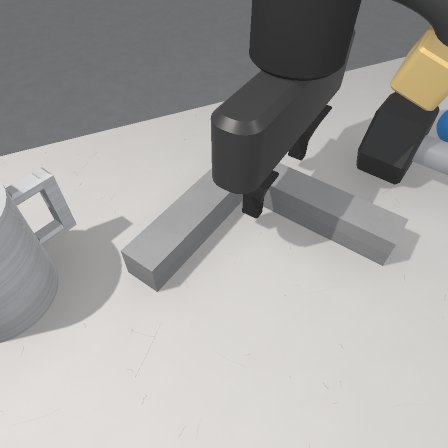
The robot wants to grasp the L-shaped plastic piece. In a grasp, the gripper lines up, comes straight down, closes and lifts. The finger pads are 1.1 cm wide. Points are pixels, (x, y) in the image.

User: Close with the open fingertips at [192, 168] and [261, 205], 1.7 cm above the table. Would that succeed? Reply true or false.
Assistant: true
